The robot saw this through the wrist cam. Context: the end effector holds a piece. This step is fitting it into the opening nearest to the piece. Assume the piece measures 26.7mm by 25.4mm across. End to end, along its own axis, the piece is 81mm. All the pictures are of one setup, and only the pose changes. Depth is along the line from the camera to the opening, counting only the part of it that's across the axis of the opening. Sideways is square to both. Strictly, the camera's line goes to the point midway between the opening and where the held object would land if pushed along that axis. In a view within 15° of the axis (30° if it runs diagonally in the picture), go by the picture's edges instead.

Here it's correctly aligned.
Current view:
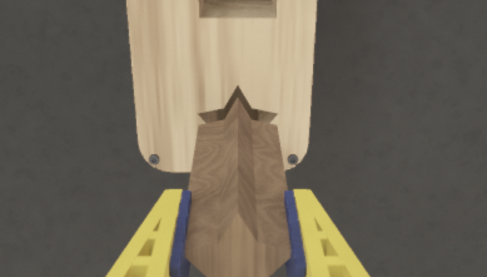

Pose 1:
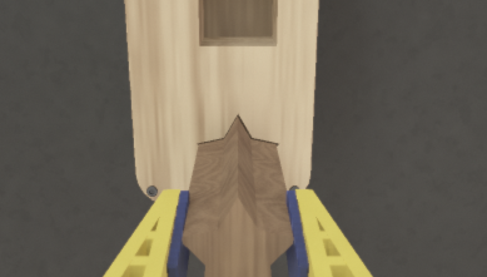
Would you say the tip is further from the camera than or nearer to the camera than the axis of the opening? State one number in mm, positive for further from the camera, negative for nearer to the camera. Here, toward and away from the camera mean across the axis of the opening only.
-0.4
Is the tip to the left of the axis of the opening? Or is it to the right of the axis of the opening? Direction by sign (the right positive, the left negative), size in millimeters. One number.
-0.2
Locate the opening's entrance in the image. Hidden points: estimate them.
x=238, y=156
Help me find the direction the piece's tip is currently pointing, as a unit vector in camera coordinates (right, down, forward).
[0.00, -0.38, 0.93]

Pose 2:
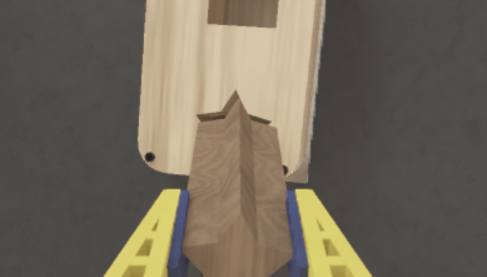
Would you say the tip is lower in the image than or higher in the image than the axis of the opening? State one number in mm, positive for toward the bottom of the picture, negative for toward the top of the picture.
2.1
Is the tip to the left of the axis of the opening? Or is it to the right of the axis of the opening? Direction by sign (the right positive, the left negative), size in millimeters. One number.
4.5
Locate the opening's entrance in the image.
x=232, y=130
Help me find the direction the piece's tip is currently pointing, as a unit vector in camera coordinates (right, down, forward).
[0.00, -0.49, 0.87]

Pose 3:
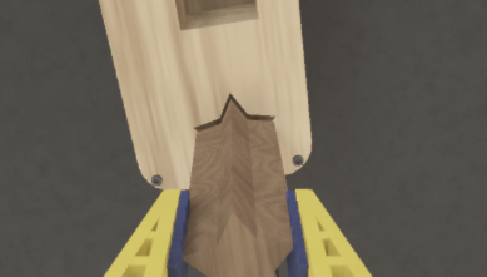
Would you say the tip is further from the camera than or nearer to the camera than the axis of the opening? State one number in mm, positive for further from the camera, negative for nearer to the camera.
0.4
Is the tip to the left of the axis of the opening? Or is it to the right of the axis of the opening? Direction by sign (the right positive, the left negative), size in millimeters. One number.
0.1
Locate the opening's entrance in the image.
x=236, y=134
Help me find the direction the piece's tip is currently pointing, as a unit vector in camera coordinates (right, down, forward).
[-0.01, -0.48, 0.88]

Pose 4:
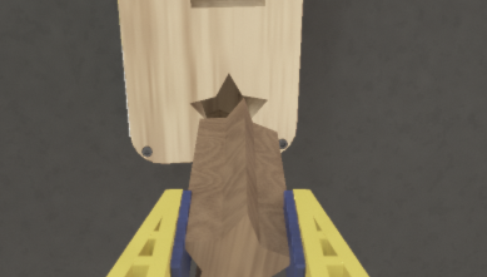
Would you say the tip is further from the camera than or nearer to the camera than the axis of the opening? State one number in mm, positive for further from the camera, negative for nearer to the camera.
2.2
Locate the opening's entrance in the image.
x=229, y=114
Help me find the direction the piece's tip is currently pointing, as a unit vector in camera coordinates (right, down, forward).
[0.00, -0.49, 0.87]

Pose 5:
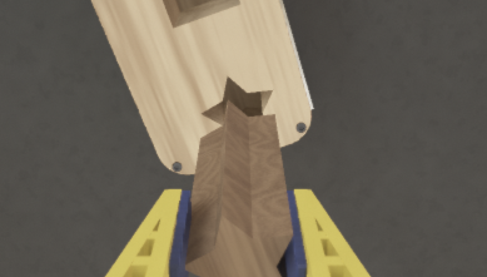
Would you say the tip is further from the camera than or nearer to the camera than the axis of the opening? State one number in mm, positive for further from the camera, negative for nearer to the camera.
0.0
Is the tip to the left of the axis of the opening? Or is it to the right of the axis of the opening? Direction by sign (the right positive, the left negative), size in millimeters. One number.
0.2
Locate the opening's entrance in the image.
x=240, y=113
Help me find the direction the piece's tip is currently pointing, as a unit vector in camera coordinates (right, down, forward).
[0.00, -0.49, 0.87]

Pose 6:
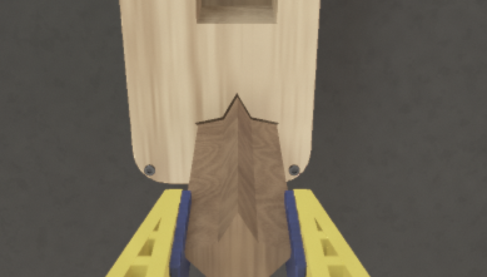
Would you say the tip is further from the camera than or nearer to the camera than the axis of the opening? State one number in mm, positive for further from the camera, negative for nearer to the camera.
0.3
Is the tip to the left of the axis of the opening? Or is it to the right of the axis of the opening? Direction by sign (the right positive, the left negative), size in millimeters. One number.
0.2
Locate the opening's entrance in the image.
x=236, y=135
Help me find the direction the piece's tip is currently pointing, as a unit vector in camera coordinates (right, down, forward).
[0.00, -0.49, 0.87]

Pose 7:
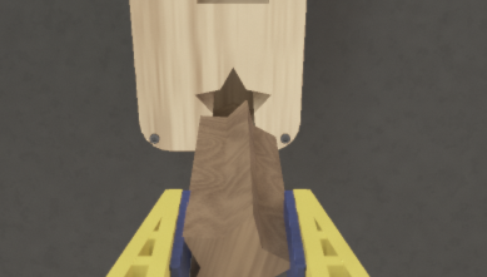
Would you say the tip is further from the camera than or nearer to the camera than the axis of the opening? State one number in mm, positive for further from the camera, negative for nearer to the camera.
2.0
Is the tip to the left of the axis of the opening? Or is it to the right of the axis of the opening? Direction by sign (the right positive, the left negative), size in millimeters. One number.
0.7
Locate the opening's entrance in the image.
x=233, y=106
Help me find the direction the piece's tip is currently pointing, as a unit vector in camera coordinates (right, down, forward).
[0.00, -0.49, 0.87]
